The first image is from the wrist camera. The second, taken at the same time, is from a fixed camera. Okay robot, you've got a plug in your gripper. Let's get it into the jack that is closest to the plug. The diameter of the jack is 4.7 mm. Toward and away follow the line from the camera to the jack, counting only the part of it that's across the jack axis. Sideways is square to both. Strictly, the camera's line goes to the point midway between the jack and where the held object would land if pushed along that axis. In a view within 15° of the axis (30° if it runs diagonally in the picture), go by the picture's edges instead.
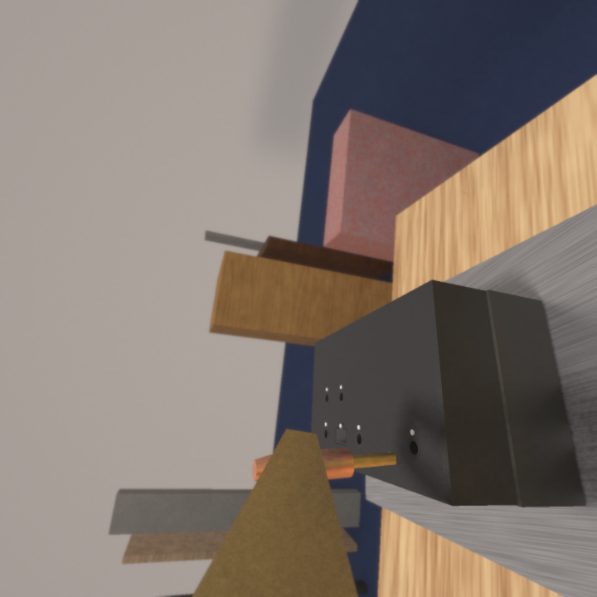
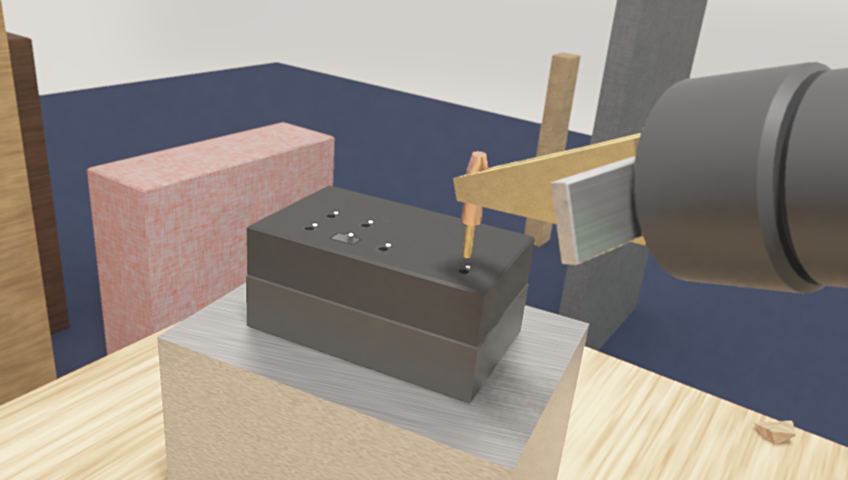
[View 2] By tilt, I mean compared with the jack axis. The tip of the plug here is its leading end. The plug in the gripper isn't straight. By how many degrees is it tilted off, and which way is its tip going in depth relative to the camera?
5°, tip away from the camera
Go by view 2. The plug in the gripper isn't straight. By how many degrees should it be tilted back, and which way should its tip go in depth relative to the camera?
5°, tip toward the camera
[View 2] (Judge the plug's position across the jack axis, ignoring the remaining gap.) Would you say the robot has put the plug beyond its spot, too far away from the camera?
No
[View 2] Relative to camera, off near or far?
Near
